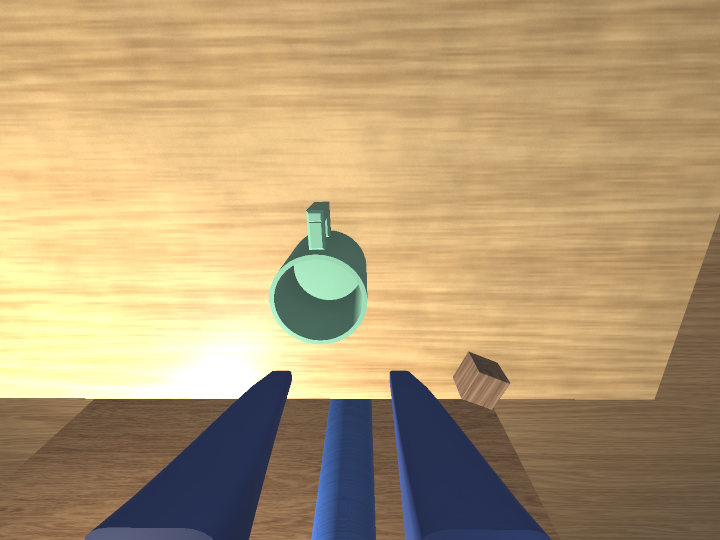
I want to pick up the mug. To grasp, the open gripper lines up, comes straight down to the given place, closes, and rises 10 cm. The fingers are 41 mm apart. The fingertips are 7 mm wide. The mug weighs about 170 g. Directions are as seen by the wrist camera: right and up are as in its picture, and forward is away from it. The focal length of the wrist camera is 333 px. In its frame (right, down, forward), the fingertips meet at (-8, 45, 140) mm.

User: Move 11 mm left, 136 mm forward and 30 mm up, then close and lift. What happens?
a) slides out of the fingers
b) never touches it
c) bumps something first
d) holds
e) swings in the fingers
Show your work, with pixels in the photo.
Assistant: Open fingertips: (312, 288) and (361, 287)
Their height above the table: 35 mm
Way in: a finger hits the mug at (366, 305).
Answer: c

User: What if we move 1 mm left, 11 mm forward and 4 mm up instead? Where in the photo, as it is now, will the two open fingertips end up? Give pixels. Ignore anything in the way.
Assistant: (293, 359) and (384, 359)

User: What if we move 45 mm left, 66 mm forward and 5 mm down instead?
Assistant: (241, 350) and (307, 350)

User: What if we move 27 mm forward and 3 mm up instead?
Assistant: (302, 353) and (384, 353)

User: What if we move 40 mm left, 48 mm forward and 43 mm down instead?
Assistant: (238, 425) and (311, 425)
